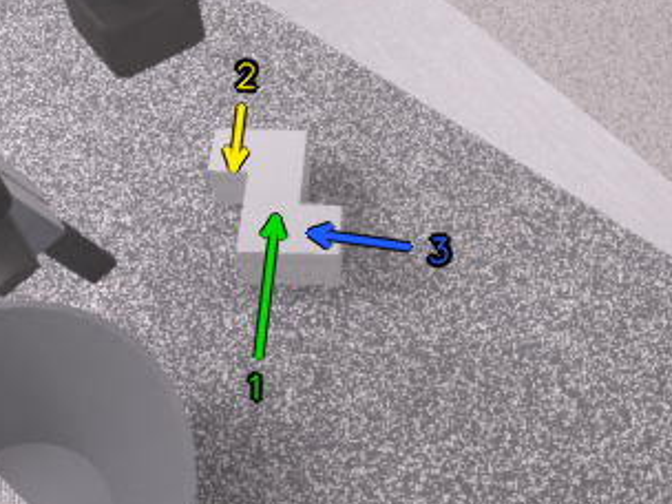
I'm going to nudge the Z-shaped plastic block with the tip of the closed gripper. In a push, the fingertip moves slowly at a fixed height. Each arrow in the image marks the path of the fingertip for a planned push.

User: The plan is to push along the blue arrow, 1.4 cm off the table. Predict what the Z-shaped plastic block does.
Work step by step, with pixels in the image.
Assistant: The push goes from [408, 246] to [311, 233].
In the image, it goes mostly left.
The center of mass is at [276, 204].
The push's line passes below the center of mass.
Pushing left, below the center of mass, turns it clockwise.
Answer: It slides, and turns clockwise by about 15° (seen from above).
